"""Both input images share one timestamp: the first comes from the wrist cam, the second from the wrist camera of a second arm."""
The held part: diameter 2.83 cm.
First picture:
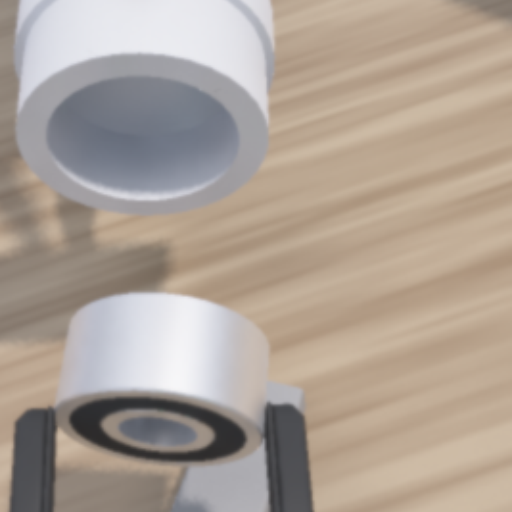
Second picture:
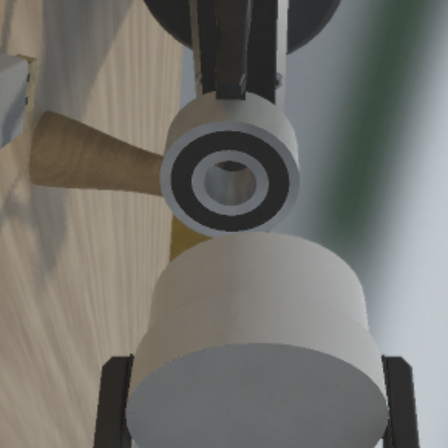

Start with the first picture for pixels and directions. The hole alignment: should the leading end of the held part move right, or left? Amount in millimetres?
4.3 mm left
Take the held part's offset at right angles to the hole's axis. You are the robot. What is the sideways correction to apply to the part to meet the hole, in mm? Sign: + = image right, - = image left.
-4.3 mm
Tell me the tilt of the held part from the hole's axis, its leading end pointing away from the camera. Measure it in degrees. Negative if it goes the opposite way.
0
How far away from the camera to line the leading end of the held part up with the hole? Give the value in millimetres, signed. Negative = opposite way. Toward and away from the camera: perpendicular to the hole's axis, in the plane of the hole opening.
-5.8
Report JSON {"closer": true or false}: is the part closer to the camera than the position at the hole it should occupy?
{"closer": false}
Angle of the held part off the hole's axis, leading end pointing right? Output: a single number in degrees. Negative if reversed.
6
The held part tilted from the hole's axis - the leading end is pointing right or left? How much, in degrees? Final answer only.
6° right
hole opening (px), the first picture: [142, 143]
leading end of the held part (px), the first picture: [168, 343]
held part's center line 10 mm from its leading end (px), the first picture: [160, 409]
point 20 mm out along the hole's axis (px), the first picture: [139, 257]
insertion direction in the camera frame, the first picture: [0.00, -0.89, 0.46]
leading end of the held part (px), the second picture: [230, 183]
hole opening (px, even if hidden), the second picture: [258, 310]
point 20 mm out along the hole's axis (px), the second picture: [259, 234]
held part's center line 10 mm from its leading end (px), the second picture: [231, 158]
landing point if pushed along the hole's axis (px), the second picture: [224, 294]
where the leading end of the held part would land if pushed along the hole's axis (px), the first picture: [170, 168]
